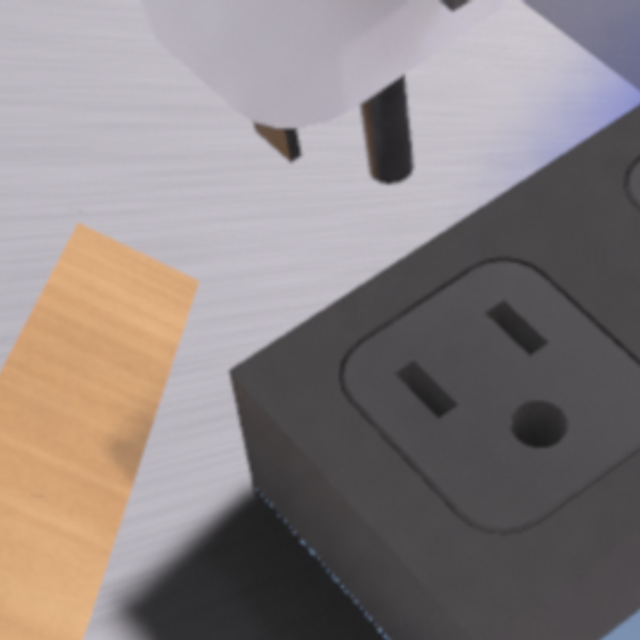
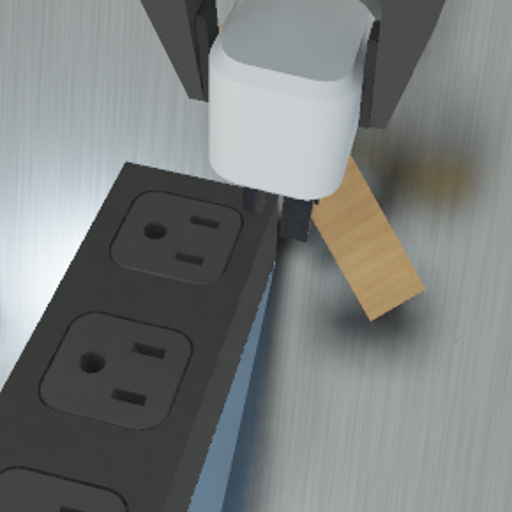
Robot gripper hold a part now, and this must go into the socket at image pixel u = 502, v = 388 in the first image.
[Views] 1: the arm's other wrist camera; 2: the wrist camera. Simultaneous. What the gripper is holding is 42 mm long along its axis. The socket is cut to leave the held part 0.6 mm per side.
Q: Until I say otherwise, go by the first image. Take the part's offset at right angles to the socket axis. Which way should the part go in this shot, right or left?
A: It should go right.
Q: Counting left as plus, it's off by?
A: 15.5 mm
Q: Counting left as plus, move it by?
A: -15.5 mm
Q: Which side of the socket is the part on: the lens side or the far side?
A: the far side
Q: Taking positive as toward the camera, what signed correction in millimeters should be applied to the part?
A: +20.8 mm
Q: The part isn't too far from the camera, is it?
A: Yes, it is.
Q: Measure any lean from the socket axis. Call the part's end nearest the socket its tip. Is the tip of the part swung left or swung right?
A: It's swung right.
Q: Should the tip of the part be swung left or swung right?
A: It should be swung left.
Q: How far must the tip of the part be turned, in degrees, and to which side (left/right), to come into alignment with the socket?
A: 4 degrees, left
